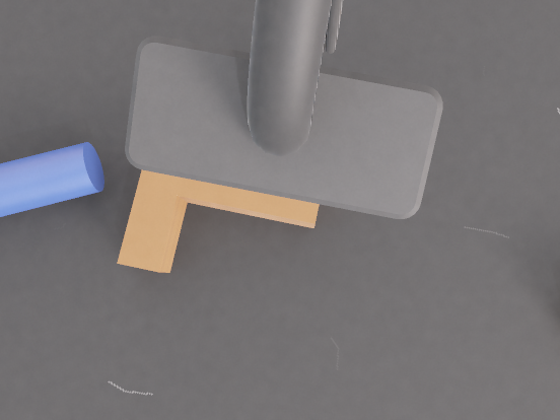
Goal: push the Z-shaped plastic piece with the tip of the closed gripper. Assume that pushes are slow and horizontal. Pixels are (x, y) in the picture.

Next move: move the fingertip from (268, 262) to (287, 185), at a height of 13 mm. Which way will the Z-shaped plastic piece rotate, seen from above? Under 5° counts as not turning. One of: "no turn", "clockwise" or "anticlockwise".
anticlockwise
